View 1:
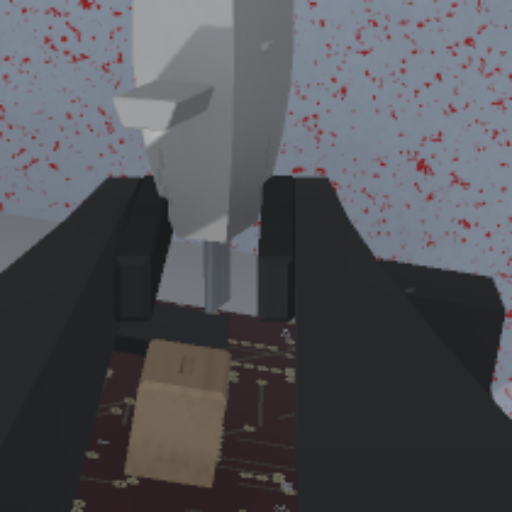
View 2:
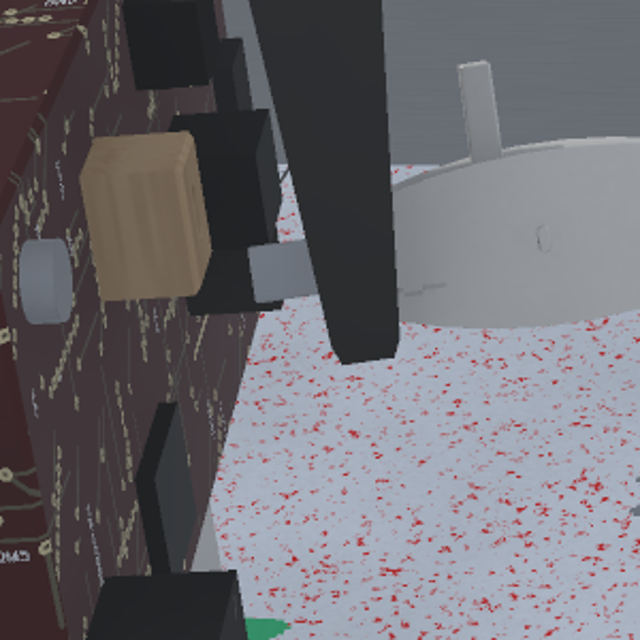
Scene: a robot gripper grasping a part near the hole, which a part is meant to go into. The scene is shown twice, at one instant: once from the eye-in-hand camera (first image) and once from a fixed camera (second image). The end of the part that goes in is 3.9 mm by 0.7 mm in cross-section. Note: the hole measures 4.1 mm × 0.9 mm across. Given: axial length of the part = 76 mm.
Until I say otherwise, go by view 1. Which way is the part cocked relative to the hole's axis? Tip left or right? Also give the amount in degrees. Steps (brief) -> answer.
Tip at (217, 305)
20 mm back along its center line: (216, 41)
If it were straight, that would be at (261, 44)
The difference has a component of 45.8 px left
At about 13.68 px/mm, that's 45.8 / 13.68 = 3.3 mm
Its back end leans asin(3.3 / 20) = 9° that way, so its tip points right
Answer: 9 deg right
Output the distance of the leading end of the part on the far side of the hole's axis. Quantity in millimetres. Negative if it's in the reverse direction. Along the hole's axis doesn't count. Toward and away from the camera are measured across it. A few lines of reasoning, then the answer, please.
View 1: tip at (217, 305), hole at (187, 364)
View 2: tip at (251, 275), hole at (197, 212)
Let g be the gap along the axis, d the offset away from view 1's camera, and s the offset to the right in view 1
s ≈ 1.5 mm
In view 1 it looks 4.6 mm out along the axis: 0.94 g + 0.35 d = 4.6
In view 2 it looks 4.5 mm across the axis (down is positive): 0.9 d + 0.43 s = 4.5
Solving: g = 3.3 mm, d = 4.3 mm
Answer: 4.3
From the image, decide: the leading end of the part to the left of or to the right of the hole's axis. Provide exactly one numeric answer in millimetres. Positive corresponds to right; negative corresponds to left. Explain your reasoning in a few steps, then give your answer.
Tip at (217, 305), hole at (187, 364)
Gap along the axis ≈ 3.4 mm
Pushed straight in, it lands at (210, 348)
Its miss has a component of 20.0 px right
Scale that way ≈ 13.57 px/mm
Offset = 20.0 / 13.57 = 1.5 mm
Answer: 1.5
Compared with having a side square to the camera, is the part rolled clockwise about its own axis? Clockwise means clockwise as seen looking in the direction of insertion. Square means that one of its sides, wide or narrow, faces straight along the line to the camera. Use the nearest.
Yes
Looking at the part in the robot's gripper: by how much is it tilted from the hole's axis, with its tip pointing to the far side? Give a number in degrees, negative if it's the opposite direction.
0
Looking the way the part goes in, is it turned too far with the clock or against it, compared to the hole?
With it
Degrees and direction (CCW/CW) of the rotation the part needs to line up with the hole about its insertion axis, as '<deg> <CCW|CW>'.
21 CCW
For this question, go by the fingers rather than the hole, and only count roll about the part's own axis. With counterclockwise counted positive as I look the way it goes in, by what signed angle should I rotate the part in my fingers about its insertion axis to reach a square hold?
21°
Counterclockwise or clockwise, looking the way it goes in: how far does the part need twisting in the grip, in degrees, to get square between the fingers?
counterclockwise, 21 degrees
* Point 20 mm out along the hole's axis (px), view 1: (232, 97)
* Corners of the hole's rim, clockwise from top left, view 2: (193, 182), (202, 236), (200, 242), (191, 189)
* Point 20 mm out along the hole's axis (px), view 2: (489, 193)
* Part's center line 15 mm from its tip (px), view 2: (469, 243)
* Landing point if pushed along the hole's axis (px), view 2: (203, 278)
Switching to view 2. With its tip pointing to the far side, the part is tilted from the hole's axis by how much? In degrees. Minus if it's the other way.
-9
